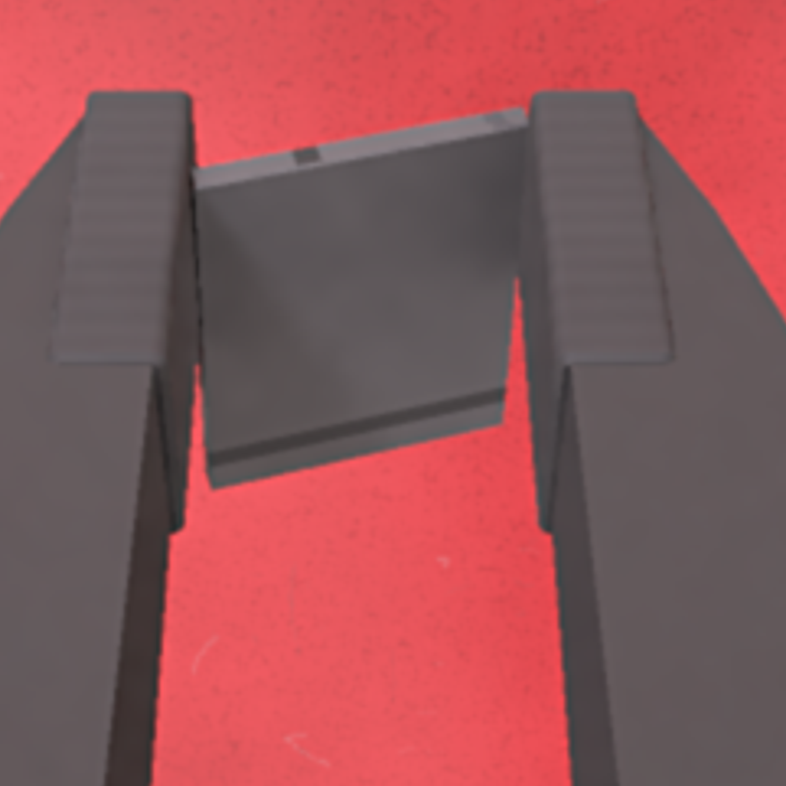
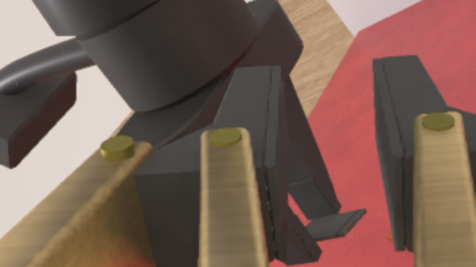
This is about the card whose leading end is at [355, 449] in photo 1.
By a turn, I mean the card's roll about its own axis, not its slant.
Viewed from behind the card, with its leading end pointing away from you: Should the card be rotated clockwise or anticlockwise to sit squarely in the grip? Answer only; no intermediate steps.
Clockwise

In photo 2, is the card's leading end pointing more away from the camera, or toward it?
Toward

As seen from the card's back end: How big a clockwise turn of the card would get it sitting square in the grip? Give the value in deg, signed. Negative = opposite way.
+17.0

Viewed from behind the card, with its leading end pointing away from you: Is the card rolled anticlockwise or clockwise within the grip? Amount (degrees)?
17.0 degrees anticlockwise
